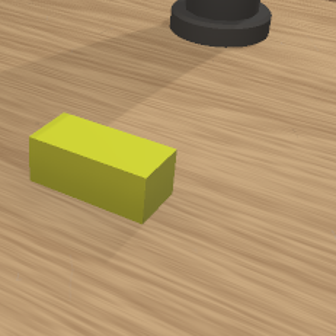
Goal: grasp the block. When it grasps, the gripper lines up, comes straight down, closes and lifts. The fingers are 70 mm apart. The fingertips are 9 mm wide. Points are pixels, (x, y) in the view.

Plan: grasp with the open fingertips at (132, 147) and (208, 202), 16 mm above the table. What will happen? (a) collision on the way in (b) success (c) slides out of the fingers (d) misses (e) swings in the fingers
c
